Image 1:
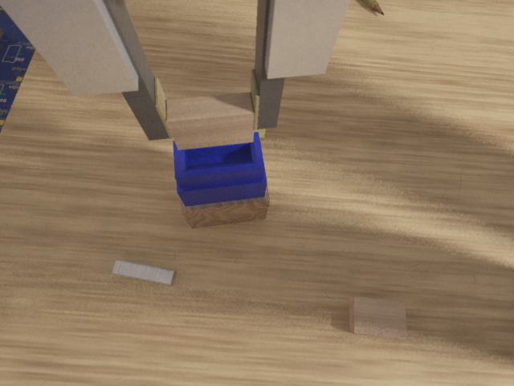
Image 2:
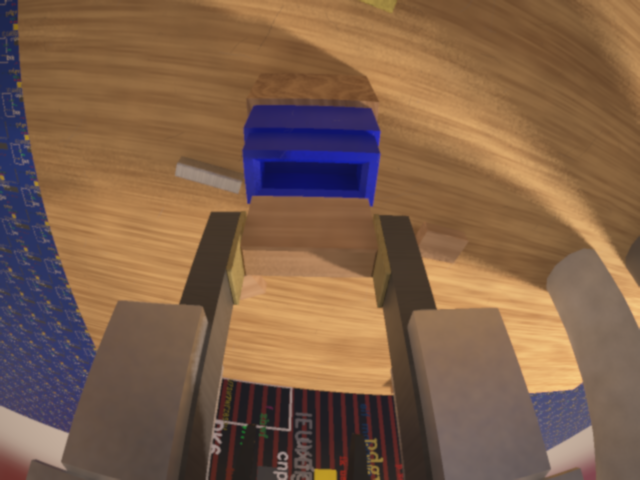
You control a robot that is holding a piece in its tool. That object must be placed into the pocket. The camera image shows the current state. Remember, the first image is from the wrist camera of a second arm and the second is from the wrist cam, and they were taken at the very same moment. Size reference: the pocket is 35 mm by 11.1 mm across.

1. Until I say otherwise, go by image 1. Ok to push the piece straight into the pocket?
Yes. It's lined up and straight, so slide it straight in.
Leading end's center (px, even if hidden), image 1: (215, 136)
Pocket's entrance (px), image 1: (218, 154)
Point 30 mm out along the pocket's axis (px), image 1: (212, 120)
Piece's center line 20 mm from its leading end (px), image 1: (210, 110)
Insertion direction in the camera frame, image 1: [-0.04, 0.35, 0.94]
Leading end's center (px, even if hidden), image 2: (309, 209)
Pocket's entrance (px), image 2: (310, 179)
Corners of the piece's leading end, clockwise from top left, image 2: (254, 196), (365, 199), (362, 222), (257, 220)
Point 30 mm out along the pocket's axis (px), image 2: (309, 235)
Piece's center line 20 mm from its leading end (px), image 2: (308, 255)
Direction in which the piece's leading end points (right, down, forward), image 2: [-0.01, -0.65, 0.76]
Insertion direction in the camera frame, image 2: [-0.01, -0.66, 0.76]
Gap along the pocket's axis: 17.5 mm
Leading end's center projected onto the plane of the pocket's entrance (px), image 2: (310, 179)
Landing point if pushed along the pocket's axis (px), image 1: (218, 154)
